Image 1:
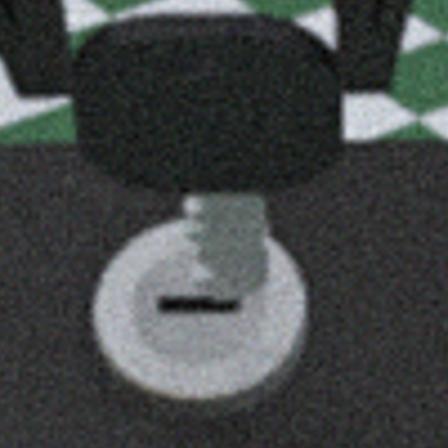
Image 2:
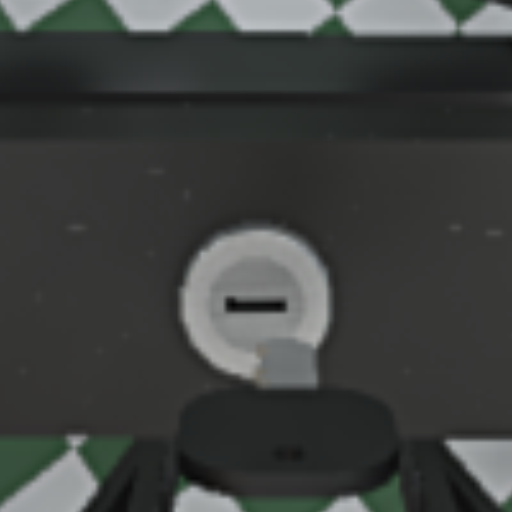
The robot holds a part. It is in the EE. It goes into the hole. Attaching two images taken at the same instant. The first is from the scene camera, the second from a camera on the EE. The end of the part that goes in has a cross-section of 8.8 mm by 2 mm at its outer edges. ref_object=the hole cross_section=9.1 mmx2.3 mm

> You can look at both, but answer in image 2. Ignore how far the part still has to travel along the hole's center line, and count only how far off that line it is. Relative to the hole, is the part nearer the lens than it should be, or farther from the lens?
Farther
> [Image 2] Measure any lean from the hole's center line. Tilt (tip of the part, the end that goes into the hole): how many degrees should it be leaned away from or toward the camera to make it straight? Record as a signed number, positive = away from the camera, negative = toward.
-2.6°
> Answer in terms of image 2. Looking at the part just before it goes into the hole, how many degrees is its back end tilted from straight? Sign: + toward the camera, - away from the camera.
+2.6°
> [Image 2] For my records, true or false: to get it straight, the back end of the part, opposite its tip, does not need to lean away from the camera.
False
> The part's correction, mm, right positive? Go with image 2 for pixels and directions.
-3.8 mm
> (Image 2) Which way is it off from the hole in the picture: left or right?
Right
